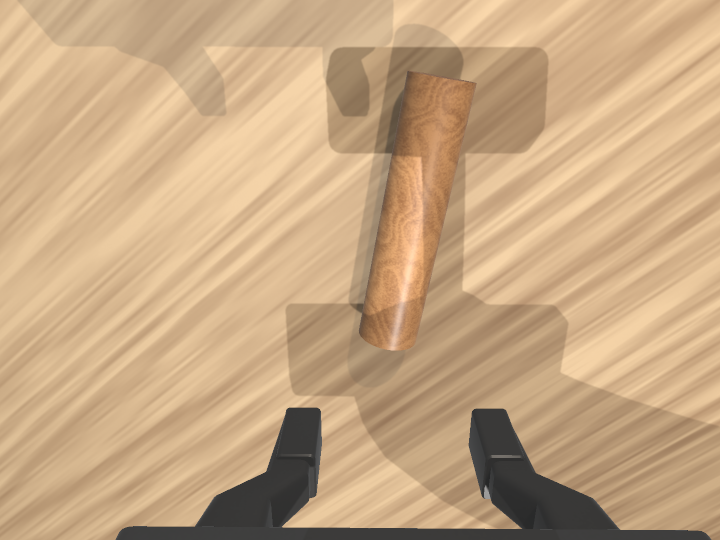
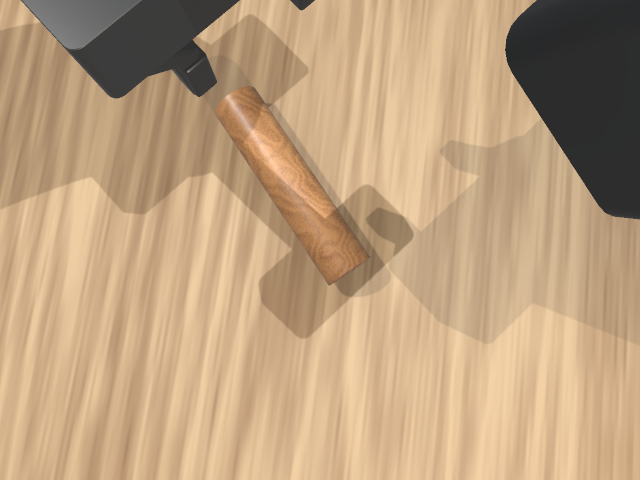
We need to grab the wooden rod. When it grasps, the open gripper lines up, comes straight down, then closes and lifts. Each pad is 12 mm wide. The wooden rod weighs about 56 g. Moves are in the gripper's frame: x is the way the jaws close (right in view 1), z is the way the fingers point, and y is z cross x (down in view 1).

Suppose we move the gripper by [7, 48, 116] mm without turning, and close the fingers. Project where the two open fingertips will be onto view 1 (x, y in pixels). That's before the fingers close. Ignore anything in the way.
[353, 360] and [437, 360]

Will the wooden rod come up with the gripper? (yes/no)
no

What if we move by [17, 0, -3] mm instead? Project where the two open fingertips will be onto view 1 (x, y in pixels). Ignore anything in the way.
[378, 435] and [529, 436]

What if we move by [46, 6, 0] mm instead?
[470, 444] and [617, 445]

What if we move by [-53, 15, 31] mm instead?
[186, 403] and [308, 404]

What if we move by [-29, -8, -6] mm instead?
[220, 417] and [376, 418]

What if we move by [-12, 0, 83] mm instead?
[309, 305] and [409, 306]

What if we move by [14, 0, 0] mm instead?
[368, 427] and [516, 428]

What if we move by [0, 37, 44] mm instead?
[331, 431] and [443, 432]
